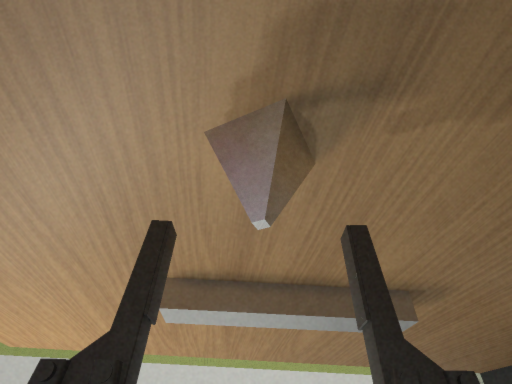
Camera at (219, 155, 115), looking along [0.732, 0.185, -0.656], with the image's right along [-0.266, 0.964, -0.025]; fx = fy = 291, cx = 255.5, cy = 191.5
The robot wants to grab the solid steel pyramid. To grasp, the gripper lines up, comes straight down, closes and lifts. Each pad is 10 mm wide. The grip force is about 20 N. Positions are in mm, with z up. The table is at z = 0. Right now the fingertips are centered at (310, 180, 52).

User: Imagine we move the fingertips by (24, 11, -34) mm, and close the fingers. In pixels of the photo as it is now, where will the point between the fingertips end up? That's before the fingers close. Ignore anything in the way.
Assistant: (267, 203)

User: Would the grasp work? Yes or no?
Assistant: No
